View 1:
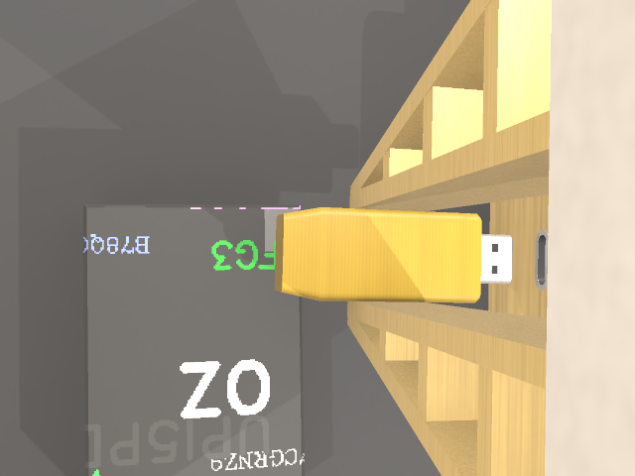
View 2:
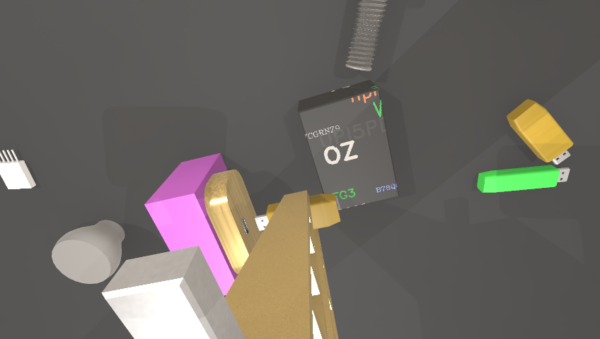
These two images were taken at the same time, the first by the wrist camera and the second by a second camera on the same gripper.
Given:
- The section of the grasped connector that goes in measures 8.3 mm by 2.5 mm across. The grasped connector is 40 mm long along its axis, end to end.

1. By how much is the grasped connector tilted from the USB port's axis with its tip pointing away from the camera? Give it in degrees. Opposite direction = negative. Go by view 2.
0.0
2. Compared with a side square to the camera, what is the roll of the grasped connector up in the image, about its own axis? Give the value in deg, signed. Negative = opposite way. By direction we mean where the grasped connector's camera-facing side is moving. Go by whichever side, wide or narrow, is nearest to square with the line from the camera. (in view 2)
-33.1
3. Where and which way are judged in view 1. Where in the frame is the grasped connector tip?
(509, 259)
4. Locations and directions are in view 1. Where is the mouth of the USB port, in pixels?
(542, 259)
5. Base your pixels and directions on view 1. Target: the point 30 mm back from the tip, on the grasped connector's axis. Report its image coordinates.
(338, 254)
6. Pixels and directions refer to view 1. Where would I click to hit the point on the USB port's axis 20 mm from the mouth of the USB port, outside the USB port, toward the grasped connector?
(432, 256)
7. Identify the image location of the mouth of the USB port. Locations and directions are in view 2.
(245, 226)
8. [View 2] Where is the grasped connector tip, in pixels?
(257, 223)
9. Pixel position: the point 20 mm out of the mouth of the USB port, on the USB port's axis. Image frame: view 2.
(284, 218)
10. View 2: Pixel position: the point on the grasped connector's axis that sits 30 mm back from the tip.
(317, 211)
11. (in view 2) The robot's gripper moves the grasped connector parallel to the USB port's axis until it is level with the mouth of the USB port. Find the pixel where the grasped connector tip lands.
(245, 226)
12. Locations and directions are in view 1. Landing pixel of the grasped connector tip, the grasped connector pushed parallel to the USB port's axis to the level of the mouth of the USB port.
(542, 260)
